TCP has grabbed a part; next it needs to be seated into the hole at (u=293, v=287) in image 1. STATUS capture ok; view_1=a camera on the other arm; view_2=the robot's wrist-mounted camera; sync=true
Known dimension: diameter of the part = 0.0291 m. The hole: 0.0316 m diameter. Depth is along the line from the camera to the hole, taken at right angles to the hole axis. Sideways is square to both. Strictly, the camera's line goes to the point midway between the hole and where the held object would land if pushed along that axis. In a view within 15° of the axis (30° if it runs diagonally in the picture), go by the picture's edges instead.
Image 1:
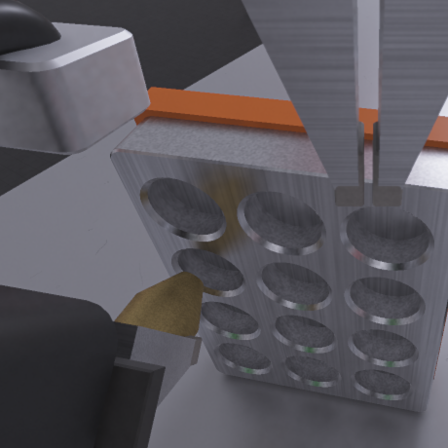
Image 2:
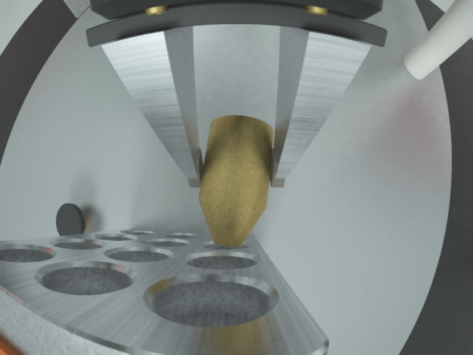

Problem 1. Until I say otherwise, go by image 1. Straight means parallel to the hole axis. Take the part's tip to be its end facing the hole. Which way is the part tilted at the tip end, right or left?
Right
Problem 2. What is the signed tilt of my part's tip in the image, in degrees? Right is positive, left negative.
6.1°
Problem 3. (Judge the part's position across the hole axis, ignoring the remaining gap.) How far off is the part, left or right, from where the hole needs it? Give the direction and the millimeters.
41.8 mm left
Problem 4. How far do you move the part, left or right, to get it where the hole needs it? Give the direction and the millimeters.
41.8 mm right
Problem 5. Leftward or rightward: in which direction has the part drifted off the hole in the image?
Leftward
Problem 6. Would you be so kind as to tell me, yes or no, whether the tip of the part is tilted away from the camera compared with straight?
No
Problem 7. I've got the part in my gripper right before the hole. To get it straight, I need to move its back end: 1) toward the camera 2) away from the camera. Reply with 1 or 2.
1
